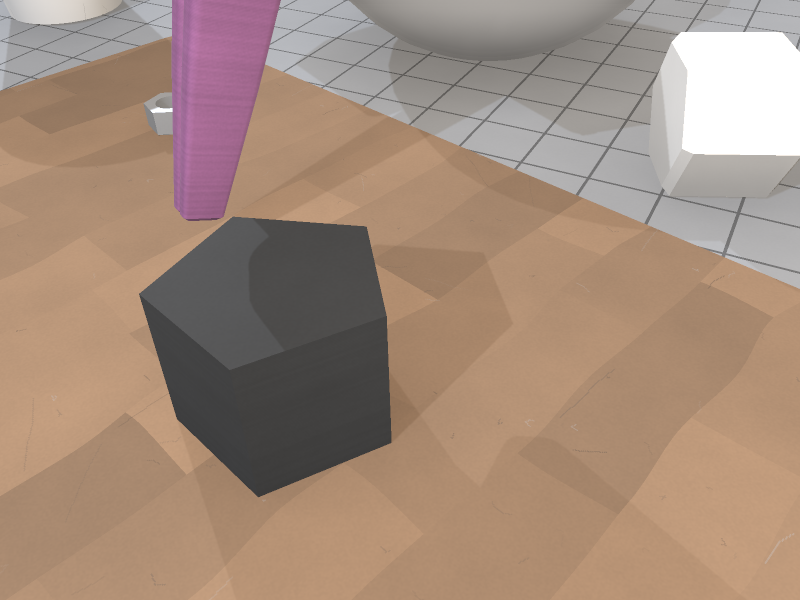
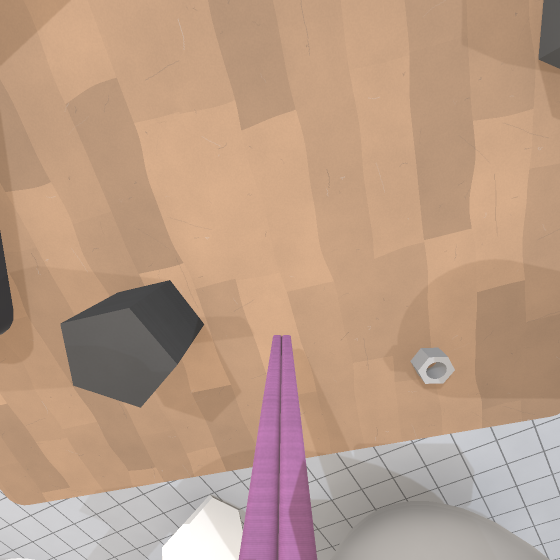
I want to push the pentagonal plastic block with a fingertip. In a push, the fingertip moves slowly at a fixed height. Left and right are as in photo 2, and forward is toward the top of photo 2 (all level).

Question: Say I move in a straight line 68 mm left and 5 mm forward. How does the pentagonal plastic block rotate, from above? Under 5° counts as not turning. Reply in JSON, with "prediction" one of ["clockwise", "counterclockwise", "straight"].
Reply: {"prediction": "straight"}

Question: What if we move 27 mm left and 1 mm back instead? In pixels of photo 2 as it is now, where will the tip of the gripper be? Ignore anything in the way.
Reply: [236, 342]

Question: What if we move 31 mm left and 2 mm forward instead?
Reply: [228, 338]
